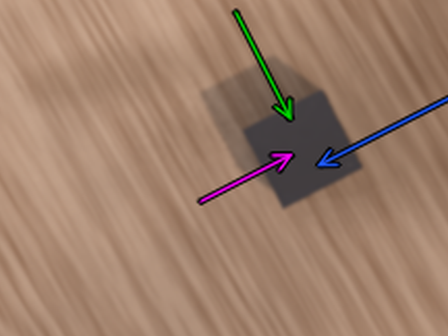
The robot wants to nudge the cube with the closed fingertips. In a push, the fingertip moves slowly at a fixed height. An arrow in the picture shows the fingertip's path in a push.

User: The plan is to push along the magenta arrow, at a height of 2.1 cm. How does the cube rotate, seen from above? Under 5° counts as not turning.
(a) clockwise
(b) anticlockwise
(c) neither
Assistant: c
